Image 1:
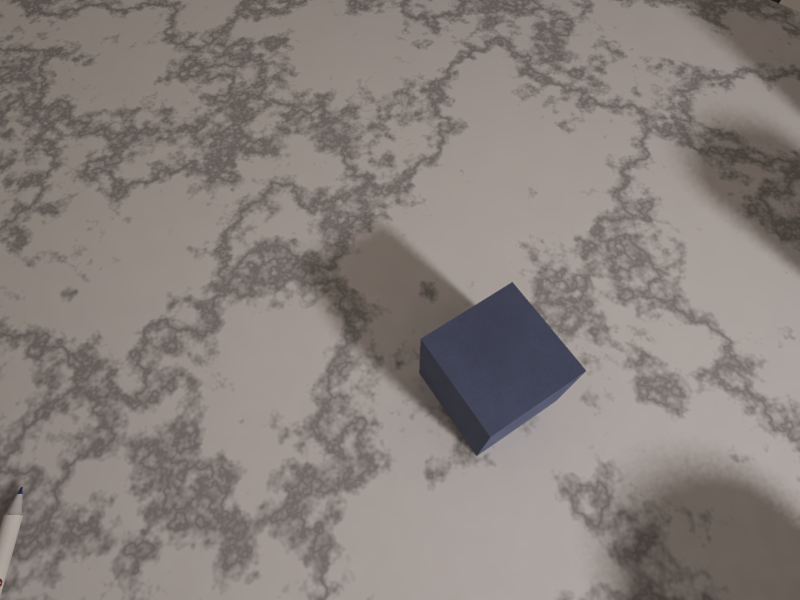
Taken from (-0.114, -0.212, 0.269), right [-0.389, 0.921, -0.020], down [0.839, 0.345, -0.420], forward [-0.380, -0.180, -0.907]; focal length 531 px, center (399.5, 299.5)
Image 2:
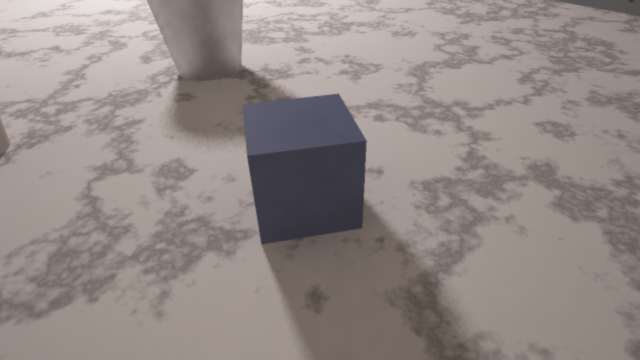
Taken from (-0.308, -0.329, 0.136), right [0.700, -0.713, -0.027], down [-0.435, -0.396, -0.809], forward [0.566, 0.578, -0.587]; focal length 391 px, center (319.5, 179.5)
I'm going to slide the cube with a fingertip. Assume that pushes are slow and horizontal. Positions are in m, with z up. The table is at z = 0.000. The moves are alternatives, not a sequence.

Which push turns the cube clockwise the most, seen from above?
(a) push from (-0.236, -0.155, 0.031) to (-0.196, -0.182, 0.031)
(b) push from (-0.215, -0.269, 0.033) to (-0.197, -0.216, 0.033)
(a)
